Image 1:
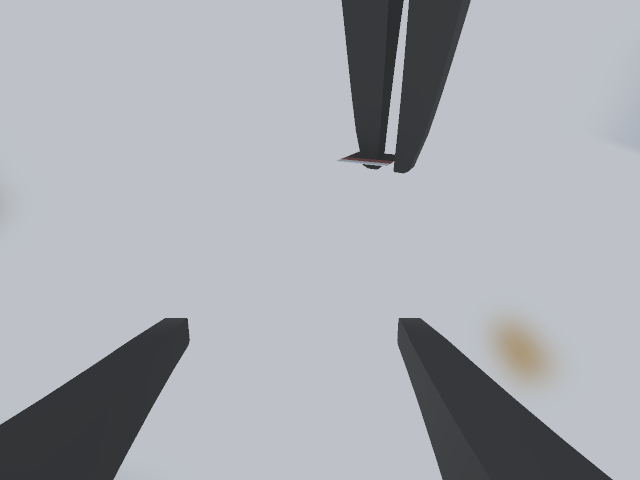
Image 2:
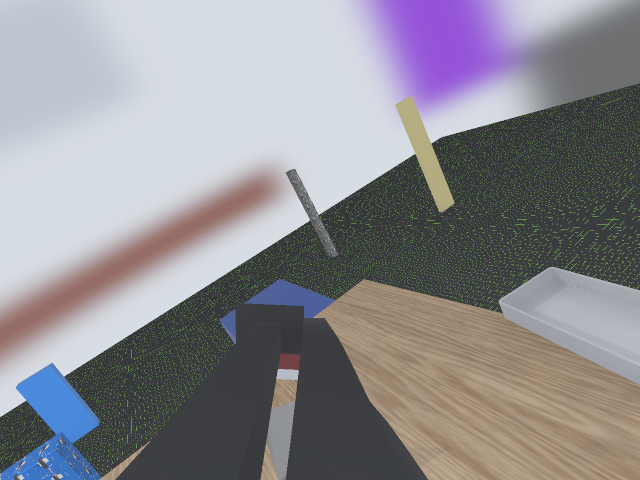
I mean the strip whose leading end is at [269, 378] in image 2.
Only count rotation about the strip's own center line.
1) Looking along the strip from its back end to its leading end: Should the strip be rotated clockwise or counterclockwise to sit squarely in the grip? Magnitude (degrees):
Counterclockwise, 3°

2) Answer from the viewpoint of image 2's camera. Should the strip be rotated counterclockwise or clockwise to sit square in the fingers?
Counterclockwise

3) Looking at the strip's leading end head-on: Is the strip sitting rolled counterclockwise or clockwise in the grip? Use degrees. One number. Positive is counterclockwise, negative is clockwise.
3
